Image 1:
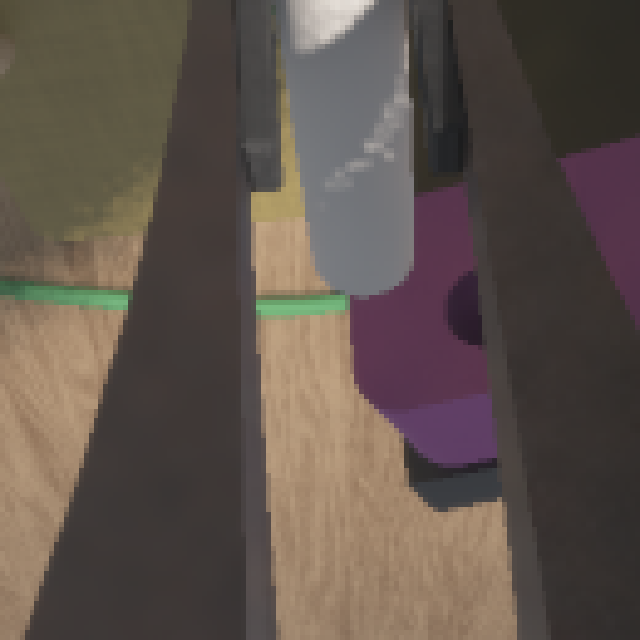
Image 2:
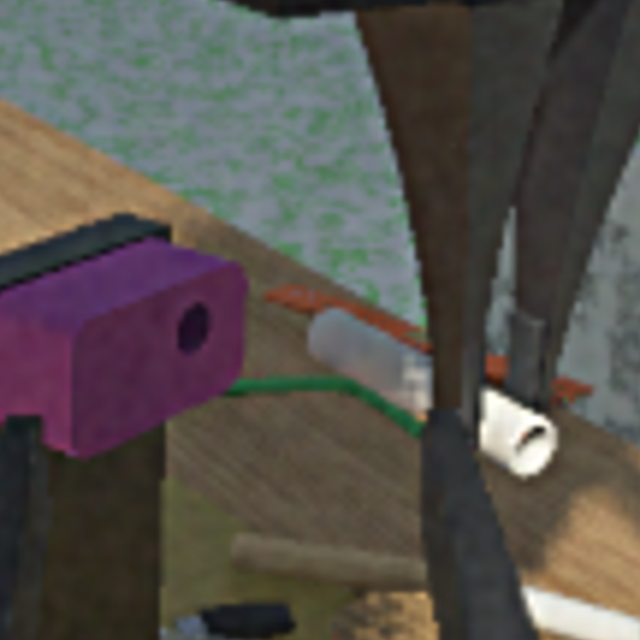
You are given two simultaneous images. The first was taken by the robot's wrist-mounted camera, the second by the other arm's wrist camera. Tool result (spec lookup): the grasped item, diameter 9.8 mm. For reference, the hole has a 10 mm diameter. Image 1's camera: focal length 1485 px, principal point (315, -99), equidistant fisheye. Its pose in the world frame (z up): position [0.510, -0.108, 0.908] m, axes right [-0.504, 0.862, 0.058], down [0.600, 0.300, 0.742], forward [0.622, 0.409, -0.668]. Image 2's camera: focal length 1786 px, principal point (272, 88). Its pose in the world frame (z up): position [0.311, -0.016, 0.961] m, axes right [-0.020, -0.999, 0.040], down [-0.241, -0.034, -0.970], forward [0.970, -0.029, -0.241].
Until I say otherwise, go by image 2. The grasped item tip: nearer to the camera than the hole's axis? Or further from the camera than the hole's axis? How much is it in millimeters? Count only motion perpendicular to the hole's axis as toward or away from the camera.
Further, 3 mm

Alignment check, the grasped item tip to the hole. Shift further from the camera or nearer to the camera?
Nearer

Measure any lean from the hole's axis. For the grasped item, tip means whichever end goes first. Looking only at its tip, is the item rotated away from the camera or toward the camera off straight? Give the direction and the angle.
Away from the camera, 16°

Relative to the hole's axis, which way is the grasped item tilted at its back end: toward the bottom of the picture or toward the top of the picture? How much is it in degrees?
Down, 8 degrees

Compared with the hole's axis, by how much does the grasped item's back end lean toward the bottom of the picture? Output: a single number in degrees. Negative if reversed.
8
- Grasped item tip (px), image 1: (363, 251)
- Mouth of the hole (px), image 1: (488, 304)
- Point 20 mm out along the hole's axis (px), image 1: (433, 226)
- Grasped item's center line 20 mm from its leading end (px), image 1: (352, 136)
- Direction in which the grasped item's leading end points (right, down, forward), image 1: [0.07, 0.67, 0.74]
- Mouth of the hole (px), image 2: (193, 329)
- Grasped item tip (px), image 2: (328, 334)
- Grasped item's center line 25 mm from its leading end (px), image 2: (417, 383)
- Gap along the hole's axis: 27 mm
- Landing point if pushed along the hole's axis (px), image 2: (212, 297)
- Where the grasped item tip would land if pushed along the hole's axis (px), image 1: (447, 354)
